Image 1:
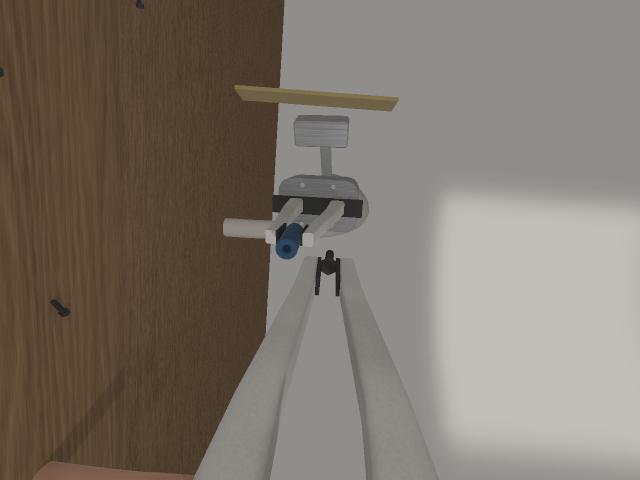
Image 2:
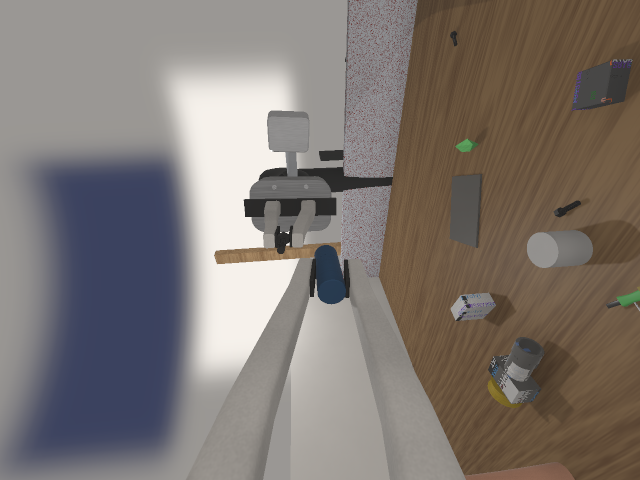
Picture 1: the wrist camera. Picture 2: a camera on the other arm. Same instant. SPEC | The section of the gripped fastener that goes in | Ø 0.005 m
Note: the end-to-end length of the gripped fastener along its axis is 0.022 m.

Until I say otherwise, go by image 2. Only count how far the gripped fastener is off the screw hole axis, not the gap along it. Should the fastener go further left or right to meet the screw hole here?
right
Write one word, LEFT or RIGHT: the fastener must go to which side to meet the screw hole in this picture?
RIGHT
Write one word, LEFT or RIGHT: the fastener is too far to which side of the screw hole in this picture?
LEFT
